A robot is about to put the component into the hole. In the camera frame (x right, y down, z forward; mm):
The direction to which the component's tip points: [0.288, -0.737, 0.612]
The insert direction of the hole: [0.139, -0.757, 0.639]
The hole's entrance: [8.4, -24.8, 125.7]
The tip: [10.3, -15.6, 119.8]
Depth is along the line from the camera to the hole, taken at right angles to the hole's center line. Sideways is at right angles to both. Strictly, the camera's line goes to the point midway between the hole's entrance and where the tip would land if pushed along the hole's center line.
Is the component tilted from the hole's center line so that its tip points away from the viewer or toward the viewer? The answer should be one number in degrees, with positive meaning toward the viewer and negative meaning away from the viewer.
1
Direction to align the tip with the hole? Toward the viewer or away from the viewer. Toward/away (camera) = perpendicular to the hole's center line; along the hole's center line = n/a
Toward
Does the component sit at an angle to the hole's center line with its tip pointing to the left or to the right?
Right
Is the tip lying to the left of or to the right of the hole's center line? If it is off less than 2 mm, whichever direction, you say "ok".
Right
